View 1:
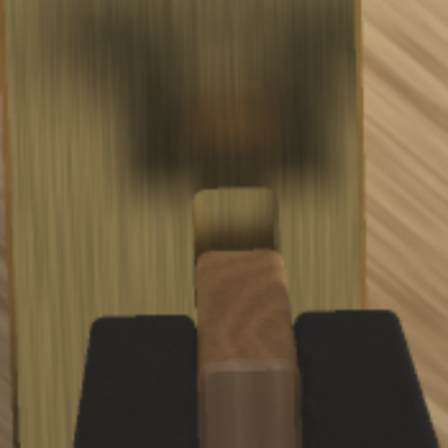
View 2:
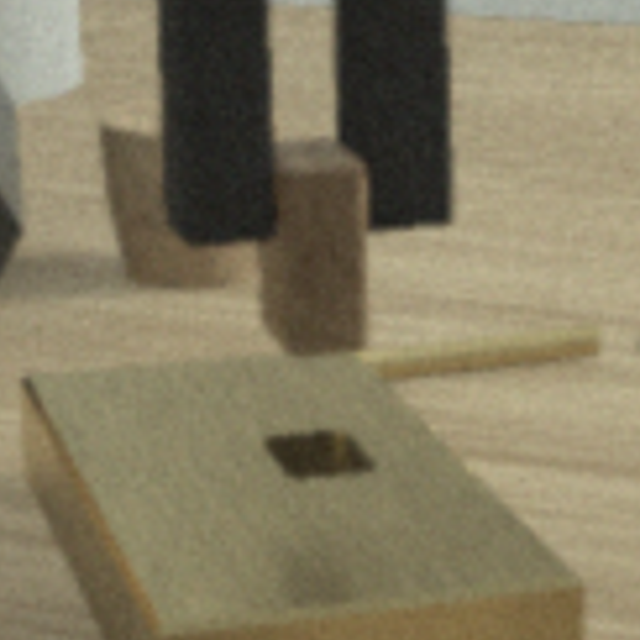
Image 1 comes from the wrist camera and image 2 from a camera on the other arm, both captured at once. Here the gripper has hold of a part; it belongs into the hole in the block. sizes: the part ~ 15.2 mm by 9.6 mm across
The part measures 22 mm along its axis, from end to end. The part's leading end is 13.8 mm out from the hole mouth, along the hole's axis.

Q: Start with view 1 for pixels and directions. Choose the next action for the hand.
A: It's lined up and straight, so guide it straight in.
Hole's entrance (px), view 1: (236, 253)
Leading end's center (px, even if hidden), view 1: (241, 314)
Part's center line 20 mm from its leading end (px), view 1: (249, 431)
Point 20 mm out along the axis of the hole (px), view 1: (243, 348)
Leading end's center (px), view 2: (313, 338)
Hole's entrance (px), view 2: (317, 454)
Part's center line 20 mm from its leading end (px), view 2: (309, 166)
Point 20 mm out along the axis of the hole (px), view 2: (313, 286)
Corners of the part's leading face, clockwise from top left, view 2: (264, 325), (333, 318), (365, 351), (293, 358)
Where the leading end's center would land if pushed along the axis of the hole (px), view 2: (317, 453)
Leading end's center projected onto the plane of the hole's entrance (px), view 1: (236, 251)

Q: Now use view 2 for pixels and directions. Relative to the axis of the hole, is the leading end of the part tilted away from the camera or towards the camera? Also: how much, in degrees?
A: 0°
